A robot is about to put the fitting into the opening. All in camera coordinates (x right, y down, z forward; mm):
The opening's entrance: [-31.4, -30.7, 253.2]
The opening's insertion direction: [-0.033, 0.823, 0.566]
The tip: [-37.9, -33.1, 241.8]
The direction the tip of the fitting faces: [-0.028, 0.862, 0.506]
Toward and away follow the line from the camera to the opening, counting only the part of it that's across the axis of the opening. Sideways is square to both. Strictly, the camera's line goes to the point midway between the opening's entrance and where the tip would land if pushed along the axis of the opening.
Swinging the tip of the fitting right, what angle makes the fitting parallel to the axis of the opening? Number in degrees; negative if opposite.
0
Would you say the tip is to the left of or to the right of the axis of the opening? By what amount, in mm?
Left, 7.8 mm
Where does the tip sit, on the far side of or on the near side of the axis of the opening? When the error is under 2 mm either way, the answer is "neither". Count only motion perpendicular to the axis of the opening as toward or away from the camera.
Near side
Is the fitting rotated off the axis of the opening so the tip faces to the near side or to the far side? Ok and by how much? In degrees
Near side, 4°
